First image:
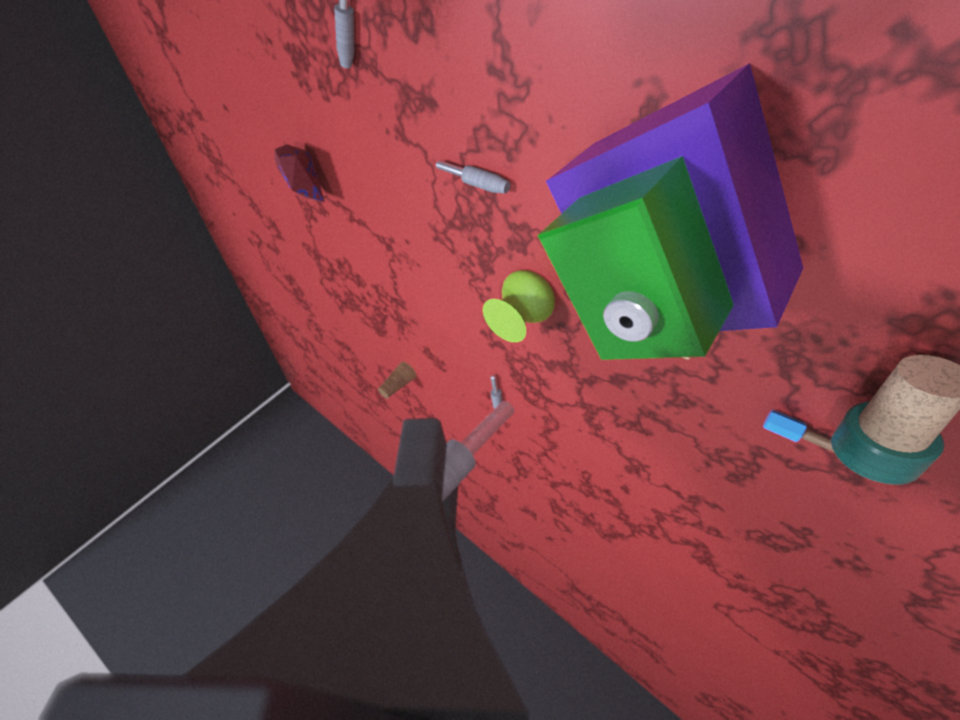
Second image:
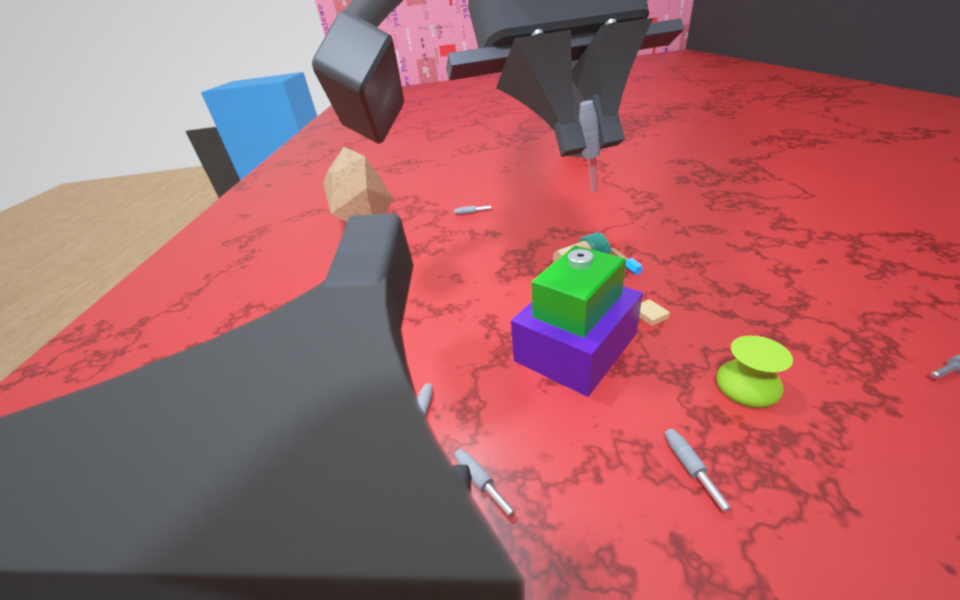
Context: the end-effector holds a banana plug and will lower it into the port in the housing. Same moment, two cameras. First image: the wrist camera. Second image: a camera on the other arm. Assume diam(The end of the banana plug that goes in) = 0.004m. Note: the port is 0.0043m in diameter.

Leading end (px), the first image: [509, 406]
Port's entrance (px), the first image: [626, 322]
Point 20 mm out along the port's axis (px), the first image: [591, 367]
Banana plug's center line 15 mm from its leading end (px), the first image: [470, 445]
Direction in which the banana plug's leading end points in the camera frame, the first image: [0.61, -0.51, 0.60]
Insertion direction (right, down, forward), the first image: [0.61, -0.62, 0.49]
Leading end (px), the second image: [594, 190]
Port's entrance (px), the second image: [580, 255]
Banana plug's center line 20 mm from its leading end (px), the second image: [590, 150]
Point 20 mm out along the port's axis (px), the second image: [582, 223]
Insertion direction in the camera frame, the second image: [0.11, 0.80, 0.59]
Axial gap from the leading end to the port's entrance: 42 mm
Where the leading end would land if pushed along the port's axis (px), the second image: [589, 263]
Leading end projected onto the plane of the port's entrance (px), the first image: [591, 308]
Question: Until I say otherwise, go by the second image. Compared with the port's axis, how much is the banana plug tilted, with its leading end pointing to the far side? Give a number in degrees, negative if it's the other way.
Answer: 5
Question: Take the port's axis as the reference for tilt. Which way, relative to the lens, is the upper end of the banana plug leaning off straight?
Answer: Toward the lens
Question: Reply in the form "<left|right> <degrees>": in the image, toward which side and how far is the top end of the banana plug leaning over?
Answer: left 8
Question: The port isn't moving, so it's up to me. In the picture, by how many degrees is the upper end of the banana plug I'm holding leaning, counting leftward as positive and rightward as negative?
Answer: 8°
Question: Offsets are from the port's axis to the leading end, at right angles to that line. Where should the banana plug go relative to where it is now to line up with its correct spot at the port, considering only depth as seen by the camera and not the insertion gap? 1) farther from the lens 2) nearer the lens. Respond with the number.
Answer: 1
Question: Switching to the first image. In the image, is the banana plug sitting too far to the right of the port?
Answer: No
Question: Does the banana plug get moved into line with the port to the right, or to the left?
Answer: right
